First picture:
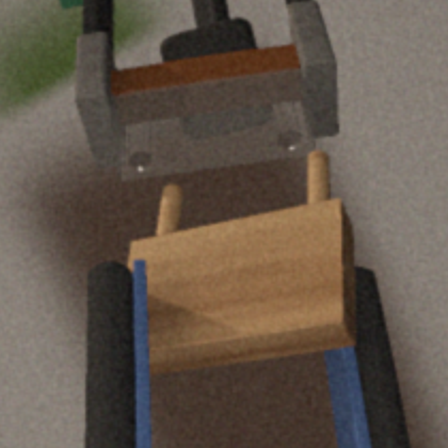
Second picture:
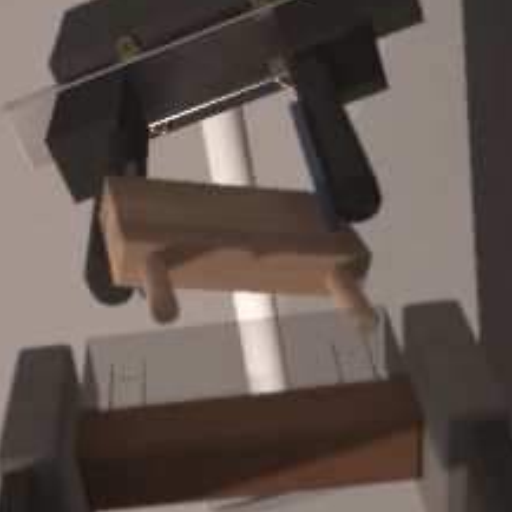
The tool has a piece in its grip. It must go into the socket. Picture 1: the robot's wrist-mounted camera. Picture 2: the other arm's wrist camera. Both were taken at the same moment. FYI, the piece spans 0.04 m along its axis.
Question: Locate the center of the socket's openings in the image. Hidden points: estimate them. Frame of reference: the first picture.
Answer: (215, 150)
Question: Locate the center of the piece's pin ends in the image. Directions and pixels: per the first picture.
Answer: (244, 172)
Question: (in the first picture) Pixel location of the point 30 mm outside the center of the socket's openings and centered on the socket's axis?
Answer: (228, 269)
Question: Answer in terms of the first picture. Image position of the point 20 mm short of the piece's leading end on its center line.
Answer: (238, 255)
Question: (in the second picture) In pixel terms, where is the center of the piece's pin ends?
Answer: (269, 319)
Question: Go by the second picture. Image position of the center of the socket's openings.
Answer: (237, 351)
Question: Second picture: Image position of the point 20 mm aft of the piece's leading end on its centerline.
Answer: (239, 255)
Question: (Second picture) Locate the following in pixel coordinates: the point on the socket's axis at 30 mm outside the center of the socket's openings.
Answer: (225, 248)
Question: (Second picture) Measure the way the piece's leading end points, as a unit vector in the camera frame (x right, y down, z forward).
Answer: [0.15, 0.56, -0.82]
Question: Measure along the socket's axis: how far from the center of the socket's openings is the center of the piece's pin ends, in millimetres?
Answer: 7 mm
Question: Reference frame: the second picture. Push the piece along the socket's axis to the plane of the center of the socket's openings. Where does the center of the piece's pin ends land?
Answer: (273, 348)
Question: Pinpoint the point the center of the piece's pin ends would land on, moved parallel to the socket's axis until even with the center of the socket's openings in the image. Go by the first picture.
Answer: (240, 146)
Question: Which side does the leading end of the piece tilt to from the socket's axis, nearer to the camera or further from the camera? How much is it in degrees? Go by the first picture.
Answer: 1 degree nearer
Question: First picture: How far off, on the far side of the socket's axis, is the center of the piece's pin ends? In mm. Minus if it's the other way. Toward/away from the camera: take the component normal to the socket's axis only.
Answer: 0
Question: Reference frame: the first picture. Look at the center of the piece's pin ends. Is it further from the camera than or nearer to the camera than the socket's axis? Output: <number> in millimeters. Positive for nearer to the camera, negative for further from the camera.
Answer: 0
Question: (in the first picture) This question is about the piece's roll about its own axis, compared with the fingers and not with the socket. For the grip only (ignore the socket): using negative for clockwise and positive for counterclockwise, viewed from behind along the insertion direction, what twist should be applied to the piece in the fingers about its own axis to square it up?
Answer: -30°
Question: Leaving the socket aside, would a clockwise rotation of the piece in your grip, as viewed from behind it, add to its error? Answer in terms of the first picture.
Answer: No
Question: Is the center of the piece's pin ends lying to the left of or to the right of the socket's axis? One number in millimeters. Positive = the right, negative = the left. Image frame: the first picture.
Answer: 5
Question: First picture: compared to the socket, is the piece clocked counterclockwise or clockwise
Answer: counterclockwise
